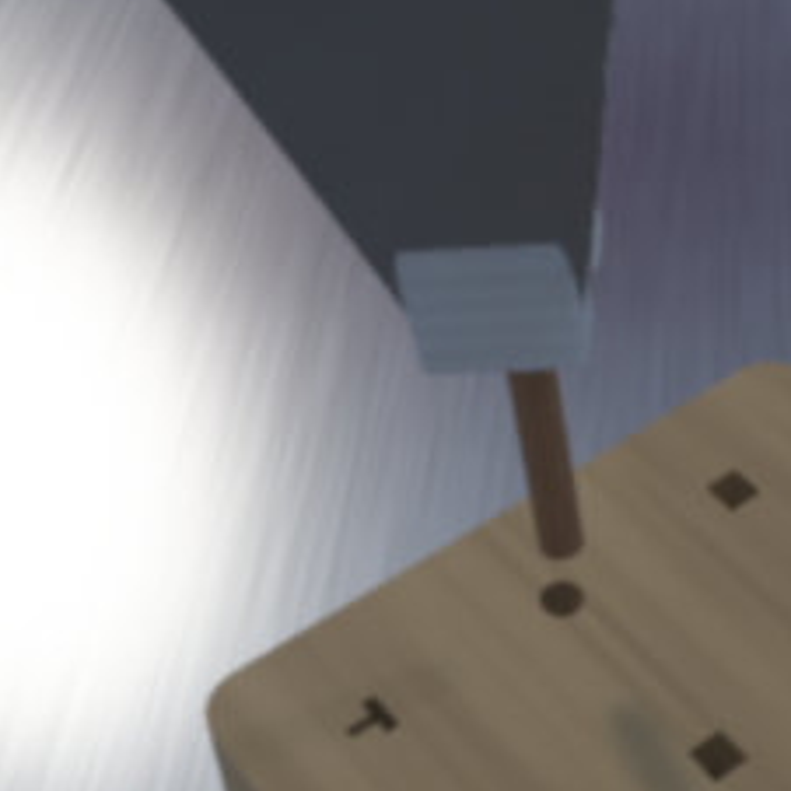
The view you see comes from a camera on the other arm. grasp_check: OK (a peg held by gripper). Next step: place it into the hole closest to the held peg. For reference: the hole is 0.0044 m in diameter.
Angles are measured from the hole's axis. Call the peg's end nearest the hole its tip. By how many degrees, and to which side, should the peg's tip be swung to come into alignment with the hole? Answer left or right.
7 degrees, left

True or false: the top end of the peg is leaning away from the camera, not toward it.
True

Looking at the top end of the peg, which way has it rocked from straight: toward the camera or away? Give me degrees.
Away from the camera, 3°

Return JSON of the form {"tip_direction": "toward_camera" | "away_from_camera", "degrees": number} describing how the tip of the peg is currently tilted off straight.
{"tip_direction": "toward_camera", "degrees": 3}

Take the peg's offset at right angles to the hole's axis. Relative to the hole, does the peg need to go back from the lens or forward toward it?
Back from the lens, 2.8 mm.
